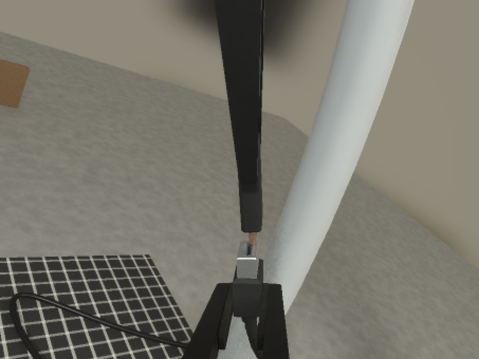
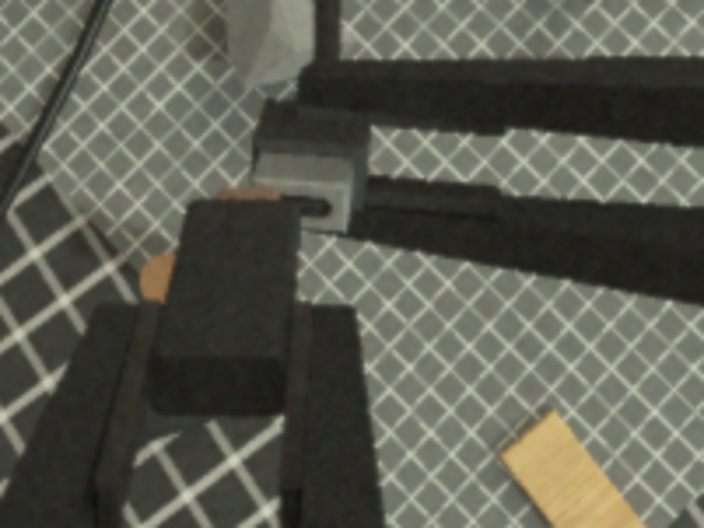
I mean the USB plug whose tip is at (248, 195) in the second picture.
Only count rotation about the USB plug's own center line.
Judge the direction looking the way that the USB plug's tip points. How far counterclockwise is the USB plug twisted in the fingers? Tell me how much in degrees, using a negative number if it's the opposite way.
0
